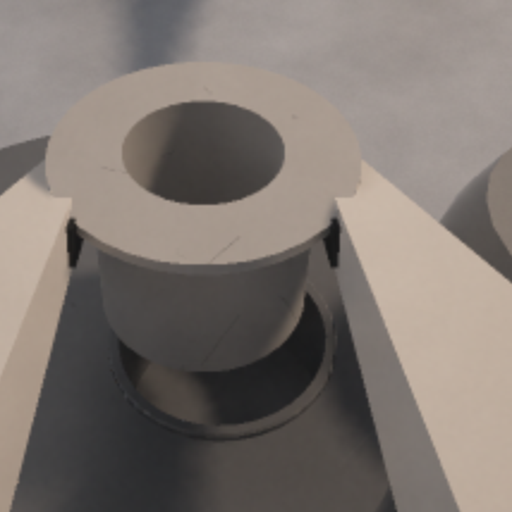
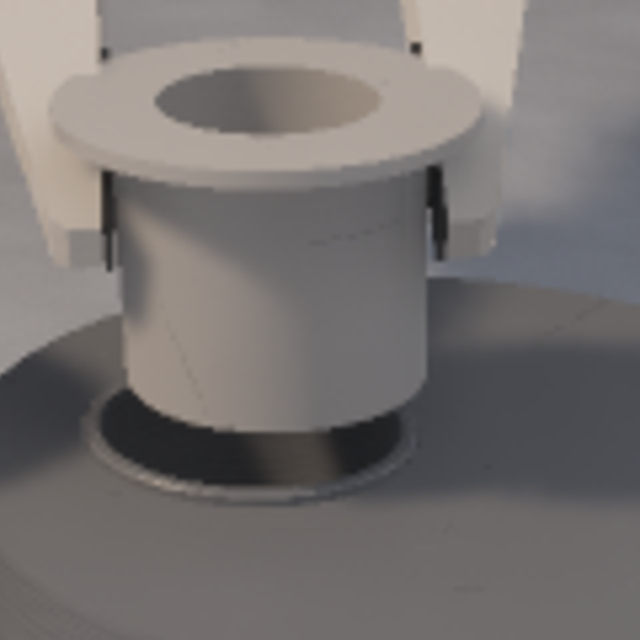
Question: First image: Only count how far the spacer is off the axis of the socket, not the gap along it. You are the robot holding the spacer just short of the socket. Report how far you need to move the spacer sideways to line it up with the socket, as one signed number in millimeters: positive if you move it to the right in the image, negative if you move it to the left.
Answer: +3 mm
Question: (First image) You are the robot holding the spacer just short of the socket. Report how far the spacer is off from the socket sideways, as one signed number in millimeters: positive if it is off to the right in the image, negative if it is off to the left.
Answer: -3 mm
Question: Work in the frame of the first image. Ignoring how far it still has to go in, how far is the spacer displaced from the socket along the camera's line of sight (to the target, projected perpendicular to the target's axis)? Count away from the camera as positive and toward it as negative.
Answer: +4 mm
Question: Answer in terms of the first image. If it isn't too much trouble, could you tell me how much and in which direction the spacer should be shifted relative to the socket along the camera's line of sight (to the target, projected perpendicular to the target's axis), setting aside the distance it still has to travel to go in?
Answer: 4 mm toward the camera
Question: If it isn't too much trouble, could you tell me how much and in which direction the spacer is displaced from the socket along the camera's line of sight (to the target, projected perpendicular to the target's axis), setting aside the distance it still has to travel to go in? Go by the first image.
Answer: 4 mm away from the camera
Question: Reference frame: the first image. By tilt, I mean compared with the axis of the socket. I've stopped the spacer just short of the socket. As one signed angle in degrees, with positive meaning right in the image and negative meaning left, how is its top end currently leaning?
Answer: 3°
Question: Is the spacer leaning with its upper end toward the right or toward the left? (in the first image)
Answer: Its upper end is leaning toward the right.
